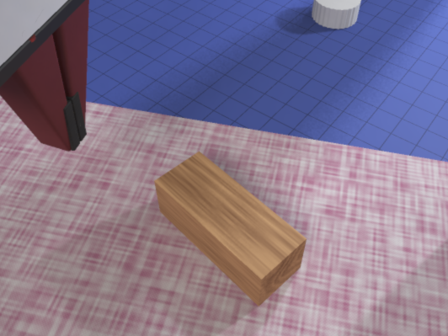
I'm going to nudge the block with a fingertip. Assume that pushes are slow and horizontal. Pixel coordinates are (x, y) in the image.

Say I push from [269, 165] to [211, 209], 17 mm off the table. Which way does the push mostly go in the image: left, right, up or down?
left

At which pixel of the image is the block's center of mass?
[227, 224]

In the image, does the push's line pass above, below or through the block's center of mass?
Above it

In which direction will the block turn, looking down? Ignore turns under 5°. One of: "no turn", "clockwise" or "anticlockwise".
anticlockwise
